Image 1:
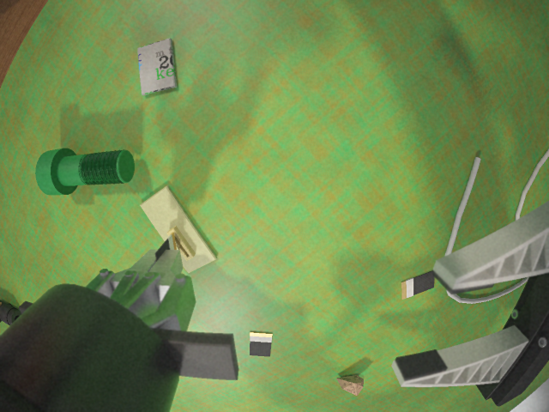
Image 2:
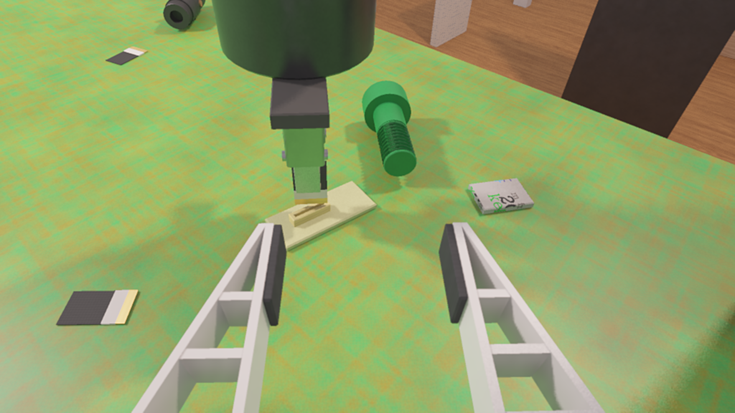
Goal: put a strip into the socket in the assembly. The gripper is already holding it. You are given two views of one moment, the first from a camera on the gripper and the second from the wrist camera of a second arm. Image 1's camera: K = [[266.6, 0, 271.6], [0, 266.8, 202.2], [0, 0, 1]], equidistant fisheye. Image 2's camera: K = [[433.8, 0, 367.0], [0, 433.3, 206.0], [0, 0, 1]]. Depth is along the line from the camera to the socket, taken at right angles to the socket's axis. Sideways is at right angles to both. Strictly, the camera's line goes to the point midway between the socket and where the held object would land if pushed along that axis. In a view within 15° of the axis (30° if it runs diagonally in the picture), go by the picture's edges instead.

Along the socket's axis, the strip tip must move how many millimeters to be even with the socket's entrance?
1.7 mm
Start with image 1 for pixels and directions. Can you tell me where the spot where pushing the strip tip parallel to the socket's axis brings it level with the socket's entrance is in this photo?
[176, 243]
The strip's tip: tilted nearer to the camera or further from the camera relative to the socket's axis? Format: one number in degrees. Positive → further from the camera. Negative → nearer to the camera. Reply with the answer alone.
2.0
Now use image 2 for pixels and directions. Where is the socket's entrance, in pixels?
[309, 208]
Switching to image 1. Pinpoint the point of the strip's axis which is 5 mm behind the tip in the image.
[172, 248]
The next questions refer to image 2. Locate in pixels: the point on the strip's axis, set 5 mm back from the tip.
[310, 196]
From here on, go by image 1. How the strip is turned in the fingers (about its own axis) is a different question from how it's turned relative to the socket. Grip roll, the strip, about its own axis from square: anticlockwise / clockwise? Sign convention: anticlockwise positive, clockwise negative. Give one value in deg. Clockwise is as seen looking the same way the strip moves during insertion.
0.0
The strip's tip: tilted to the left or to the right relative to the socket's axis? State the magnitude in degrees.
0.5° left
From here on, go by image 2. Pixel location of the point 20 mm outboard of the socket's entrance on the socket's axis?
[307, 180]
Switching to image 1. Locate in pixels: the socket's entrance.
[179, 245]
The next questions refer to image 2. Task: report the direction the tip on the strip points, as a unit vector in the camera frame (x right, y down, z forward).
[-0.05, 0.69, 0.72]
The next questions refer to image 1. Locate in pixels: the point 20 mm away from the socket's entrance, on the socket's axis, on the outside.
[168, 260]
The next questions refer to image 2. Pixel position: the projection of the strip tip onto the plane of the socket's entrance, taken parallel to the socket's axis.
[311, 205]
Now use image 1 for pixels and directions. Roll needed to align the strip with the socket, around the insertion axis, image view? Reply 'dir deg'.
ccw 28.9
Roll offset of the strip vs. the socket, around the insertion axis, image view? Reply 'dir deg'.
cw 28.9
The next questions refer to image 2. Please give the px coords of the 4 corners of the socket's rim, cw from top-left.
[293, 214], [323, 201], [325, 203], [295, 216]
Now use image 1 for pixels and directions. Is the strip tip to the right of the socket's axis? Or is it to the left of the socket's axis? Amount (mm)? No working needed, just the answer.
2.5 mm left
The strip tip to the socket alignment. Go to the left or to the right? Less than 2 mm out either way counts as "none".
Right
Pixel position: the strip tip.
[175, 244]
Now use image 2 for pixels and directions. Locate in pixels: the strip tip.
[311, 203]
